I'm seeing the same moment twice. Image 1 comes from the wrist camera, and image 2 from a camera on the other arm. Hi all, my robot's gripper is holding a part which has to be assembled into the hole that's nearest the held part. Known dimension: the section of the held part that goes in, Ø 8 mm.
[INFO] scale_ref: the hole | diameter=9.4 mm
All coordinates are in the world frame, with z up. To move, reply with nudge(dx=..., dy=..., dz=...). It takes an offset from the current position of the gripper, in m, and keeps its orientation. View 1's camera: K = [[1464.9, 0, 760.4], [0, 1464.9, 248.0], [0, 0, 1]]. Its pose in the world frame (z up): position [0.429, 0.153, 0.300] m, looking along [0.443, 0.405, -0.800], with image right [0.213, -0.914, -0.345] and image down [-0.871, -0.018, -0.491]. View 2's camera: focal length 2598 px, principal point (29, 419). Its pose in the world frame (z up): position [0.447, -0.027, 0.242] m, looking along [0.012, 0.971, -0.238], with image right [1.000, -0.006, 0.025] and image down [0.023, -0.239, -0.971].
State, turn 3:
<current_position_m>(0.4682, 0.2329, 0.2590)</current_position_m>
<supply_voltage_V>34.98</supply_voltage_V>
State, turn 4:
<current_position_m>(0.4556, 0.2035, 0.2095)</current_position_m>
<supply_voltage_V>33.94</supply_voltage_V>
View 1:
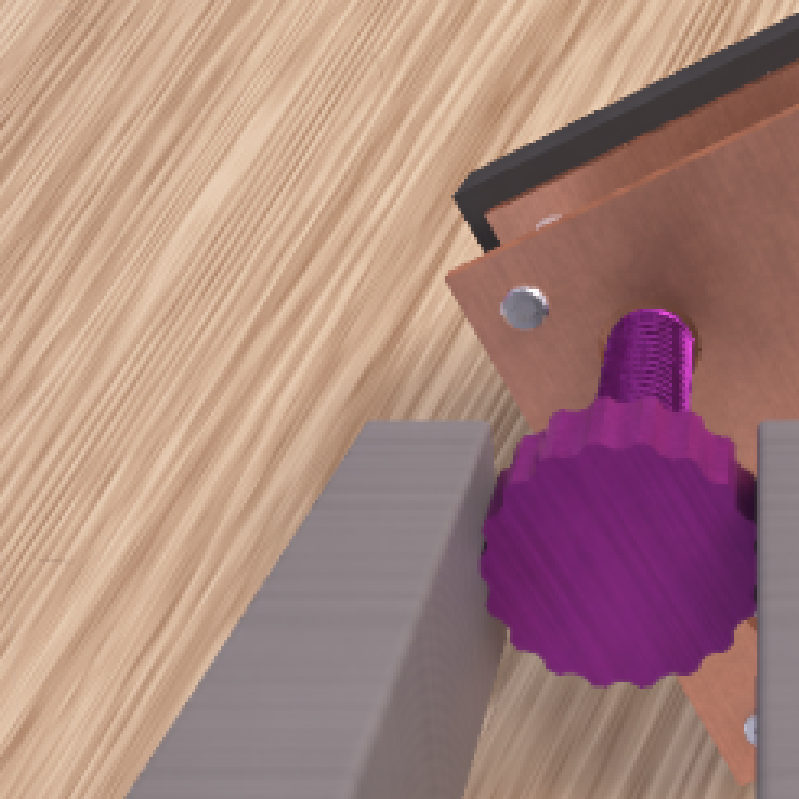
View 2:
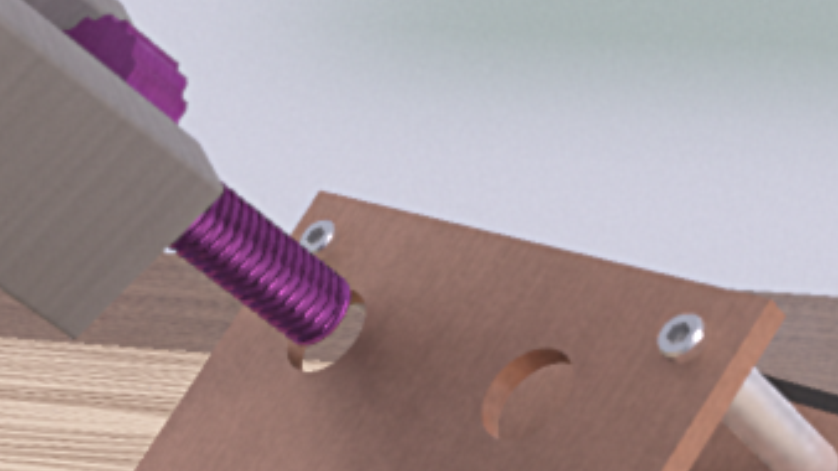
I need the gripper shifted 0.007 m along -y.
nudge(dx=0.0000, dy=-0.0070, dz=0.0000)
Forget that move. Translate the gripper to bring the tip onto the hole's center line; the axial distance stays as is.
nudge(dx=-0.0008, dy=0.0004, dz=-0.0006)
